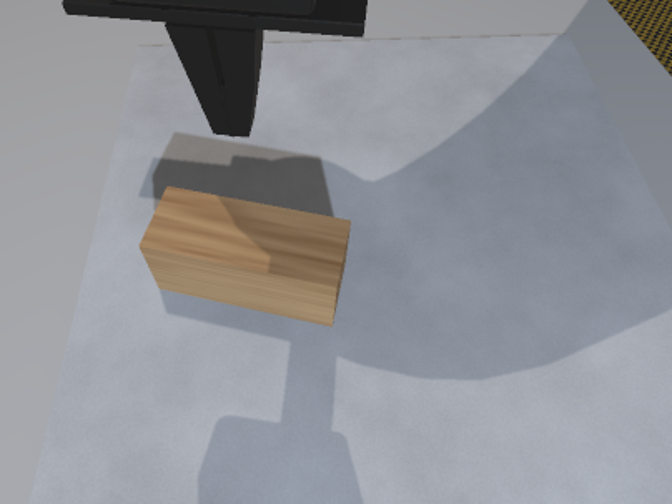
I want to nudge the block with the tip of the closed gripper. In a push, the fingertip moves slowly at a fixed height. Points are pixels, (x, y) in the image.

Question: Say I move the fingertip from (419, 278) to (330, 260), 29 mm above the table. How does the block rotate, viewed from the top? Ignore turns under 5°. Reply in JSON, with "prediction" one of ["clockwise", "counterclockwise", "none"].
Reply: {"prediction": "none"}

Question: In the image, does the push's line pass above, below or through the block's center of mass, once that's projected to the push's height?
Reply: Through it

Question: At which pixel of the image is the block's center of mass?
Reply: (249, 256)

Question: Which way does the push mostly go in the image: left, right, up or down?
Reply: left
